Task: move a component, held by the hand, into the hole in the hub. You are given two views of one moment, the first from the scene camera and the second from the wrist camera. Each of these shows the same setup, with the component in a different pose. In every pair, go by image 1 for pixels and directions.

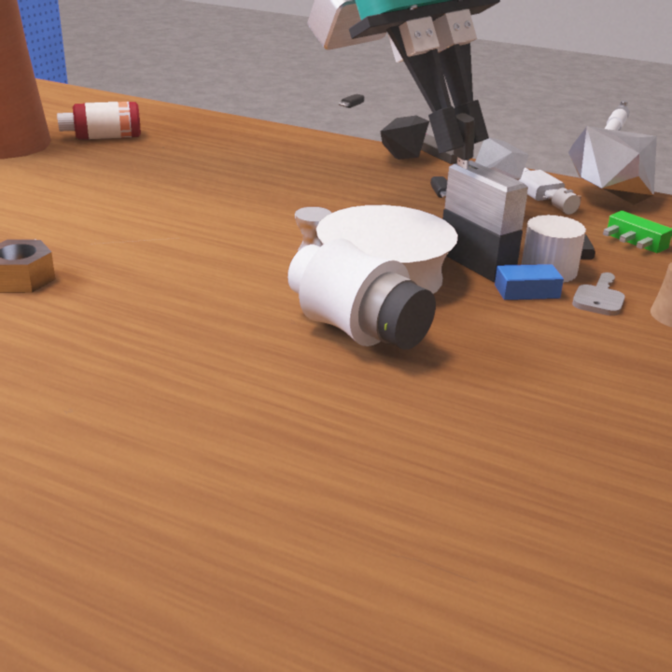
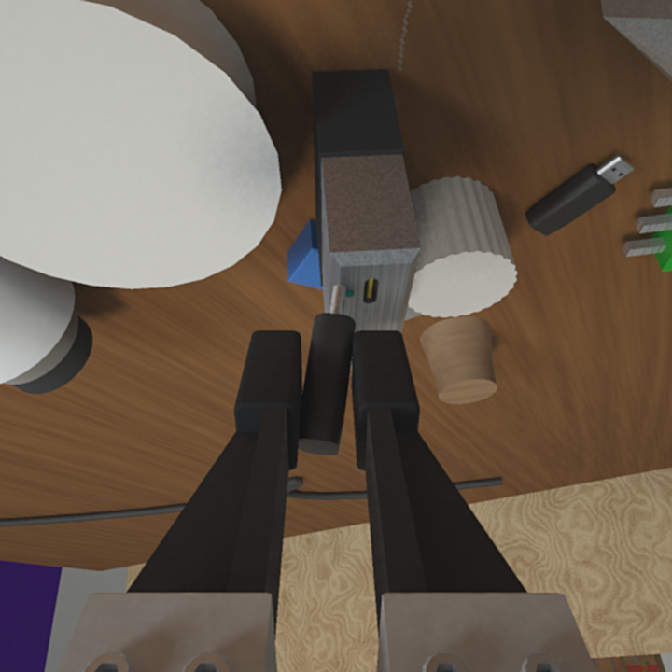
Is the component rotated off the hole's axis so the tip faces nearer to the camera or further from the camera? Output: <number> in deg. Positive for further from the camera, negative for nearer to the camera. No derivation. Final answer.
+12
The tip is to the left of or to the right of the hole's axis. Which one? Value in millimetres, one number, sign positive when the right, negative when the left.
-5.2
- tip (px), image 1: (463, 166)
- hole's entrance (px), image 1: (472, 166)
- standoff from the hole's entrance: 1.1 mm

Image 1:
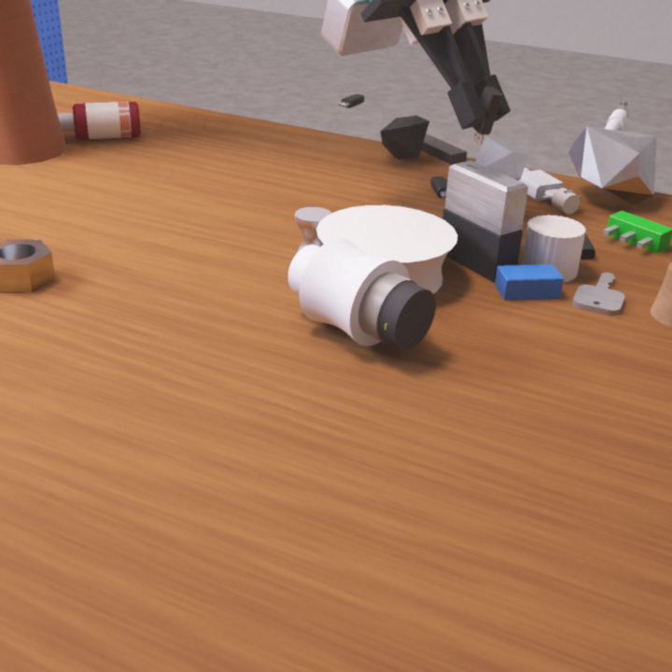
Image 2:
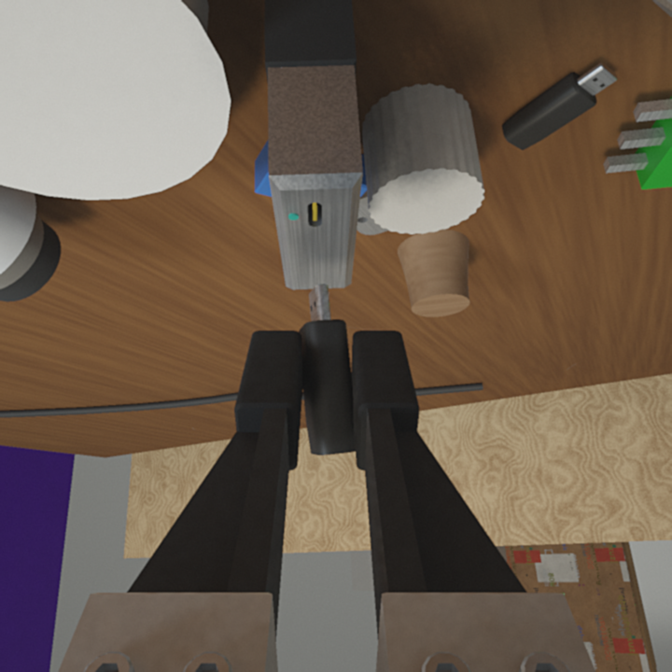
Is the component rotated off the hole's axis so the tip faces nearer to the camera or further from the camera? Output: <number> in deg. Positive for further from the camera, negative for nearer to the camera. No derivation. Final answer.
+6
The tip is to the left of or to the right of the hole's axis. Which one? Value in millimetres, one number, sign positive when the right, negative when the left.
+1.1
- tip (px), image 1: (477, 141)
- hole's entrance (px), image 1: (472, 166)
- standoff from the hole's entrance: 15.2 mm

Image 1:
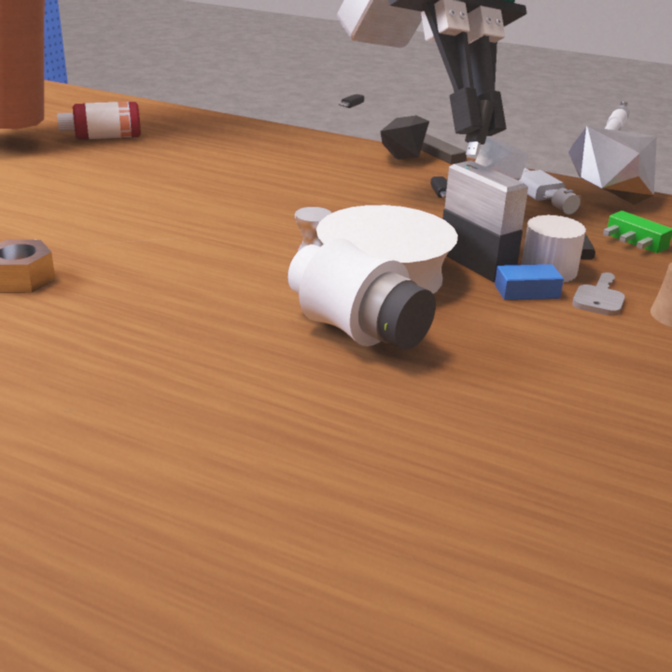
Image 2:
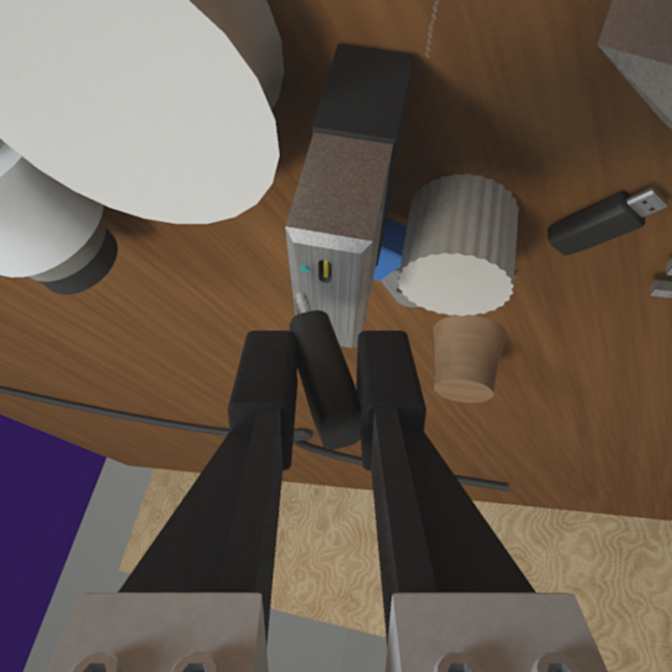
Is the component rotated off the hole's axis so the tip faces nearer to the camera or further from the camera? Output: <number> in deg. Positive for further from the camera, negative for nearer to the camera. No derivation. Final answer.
-31
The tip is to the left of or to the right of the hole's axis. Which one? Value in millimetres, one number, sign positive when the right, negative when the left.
-1.1
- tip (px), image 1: (471, 154)
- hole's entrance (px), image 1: (472, 166)
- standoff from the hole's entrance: 8.1 mm

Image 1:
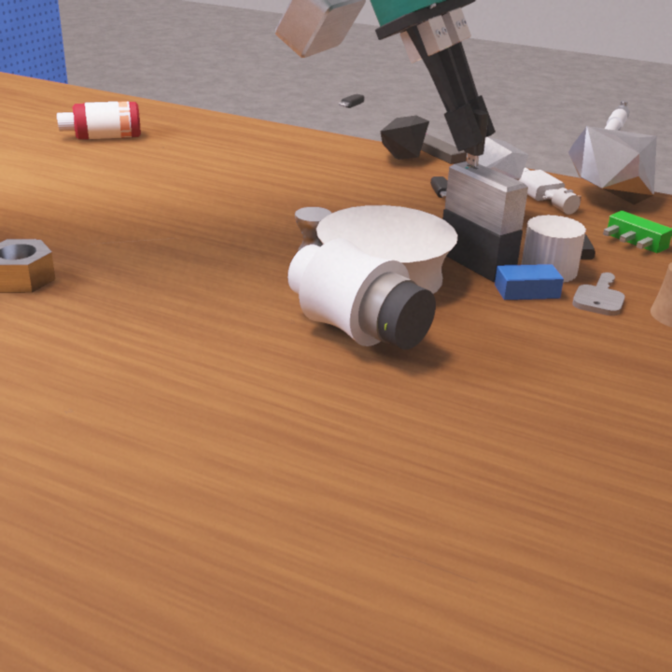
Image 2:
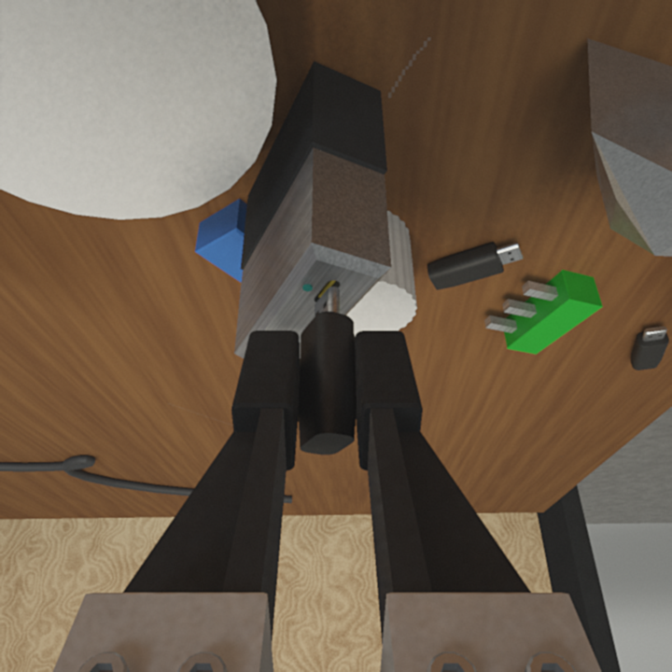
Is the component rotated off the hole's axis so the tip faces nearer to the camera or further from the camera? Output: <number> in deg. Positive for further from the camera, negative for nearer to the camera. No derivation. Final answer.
0
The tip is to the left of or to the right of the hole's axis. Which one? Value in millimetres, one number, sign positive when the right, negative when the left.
-0.1
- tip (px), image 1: (472, 164)
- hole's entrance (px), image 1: (472, 166)
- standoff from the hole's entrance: 1.3 mm
